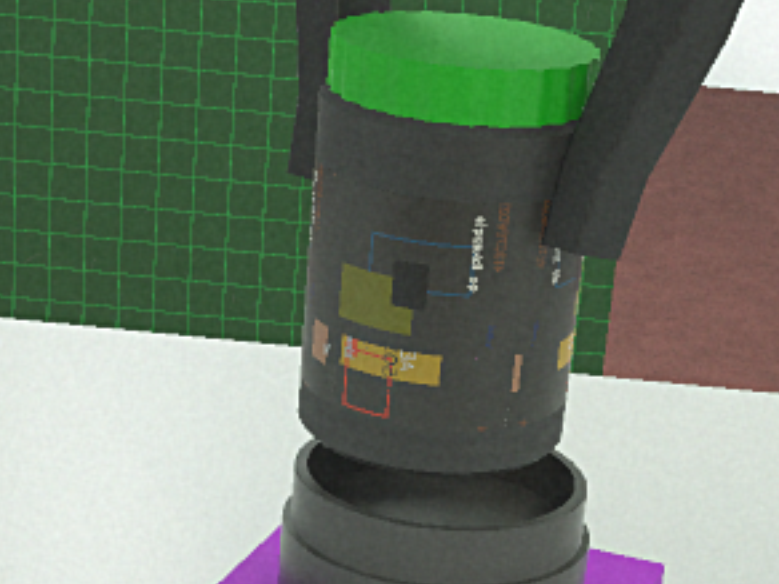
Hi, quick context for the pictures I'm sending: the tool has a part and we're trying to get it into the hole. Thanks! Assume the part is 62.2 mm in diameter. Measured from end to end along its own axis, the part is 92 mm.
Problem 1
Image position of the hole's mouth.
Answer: (441, 470)
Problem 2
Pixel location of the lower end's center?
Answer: (429, 426)
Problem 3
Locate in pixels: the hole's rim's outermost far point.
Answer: (445, 422)
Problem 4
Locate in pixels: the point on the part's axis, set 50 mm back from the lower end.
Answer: (448, 222)
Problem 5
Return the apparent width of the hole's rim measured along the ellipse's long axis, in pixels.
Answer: 269 px
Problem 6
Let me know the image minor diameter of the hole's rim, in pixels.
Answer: 102 px
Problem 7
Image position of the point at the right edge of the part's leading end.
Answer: (552, 438)
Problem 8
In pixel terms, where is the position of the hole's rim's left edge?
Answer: (307, 458)
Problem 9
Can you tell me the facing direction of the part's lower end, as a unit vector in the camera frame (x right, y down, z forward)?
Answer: [-0.09, 0.92, 0.37]
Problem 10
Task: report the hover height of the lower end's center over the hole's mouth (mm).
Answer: 9.0 mm
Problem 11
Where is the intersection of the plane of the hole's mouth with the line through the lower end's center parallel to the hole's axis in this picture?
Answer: (426, 462)
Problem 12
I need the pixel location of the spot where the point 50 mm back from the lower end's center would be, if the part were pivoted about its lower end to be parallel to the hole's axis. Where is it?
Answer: (448, 221)
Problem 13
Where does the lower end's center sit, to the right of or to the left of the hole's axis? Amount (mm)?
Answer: left, 3.7 mm
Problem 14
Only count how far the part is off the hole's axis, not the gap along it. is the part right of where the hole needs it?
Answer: no
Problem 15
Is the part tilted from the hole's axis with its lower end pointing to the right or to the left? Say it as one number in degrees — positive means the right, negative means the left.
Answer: 0
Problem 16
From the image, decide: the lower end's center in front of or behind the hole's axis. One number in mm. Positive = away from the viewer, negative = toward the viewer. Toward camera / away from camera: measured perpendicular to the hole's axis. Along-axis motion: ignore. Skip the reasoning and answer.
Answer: 4.4
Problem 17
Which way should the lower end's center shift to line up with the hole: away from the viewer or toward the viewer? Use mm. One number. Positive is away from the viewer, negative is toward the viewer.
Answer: -4.4
